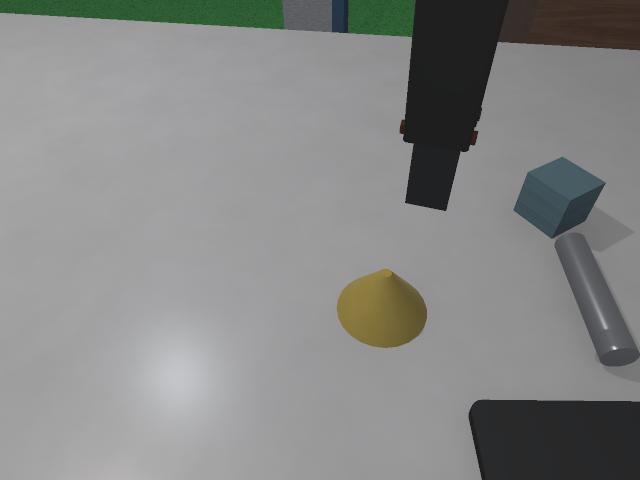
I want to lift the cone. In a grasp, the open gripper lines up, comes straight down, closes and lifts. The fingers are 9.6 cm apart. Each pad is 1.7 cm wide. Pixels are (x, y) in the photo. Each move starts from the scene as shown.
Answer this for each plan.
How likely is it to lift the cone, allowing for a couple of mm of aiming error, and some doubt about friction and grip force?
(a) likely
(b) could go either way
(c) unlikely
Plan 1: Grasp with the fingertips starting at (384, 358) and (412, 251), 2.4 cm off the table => b
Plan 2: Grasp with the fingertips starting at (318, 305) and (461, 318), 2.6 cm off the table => c
